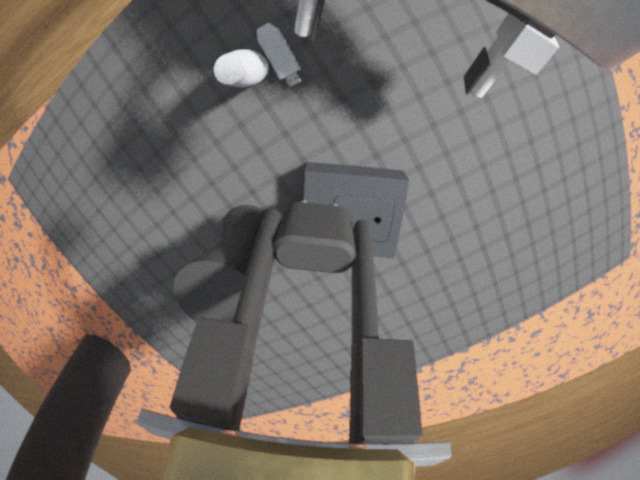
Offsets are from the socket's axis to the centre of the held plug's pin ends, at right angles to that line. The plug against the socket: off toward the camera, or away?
toward the camera
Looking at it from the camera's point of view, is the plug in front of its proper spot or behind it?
front
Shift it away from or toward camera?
Away
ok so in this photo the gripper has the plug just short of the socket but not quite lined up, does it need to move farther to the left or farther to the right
farther to the right
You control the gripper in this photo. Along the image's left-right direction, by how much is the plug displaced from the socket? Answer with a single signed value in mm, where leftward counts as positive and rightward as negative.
+26.9 mm
